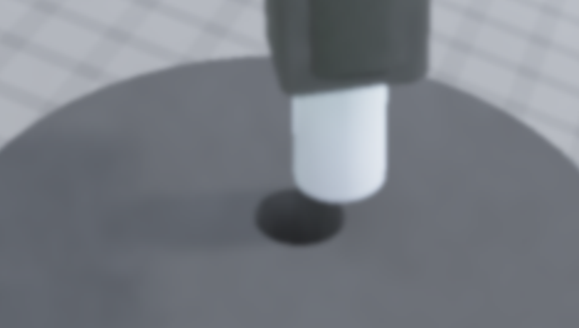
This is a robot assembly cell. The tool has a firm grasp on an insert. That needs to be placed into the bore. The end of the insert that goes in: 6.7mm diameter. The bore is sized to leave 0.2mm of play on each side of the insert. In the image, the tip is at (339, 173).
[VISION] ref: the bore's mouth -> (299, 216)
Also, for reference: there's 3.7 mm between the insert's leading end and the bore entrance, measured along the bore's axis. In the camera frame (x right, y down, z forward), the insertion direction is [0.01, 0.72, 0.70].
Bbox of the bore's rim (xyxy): [253, 188, 345, 246]
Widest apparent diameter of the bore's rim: 92 px
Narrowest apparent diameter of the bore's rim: 58 px
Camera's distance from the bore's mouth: 12.0 cm
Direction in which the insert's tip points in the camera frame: [0.05, 0.73, 0.68]
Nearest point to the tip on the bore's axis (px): (300, 178)
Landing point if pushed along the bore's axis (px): (337, 211)
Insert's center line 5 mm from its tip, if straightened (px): (341, 119)
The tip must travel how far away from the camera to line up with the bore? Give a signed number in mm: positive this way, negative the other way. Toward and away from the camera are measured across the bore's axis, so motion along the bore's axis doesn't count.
-0.7
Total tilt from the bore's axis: 3°
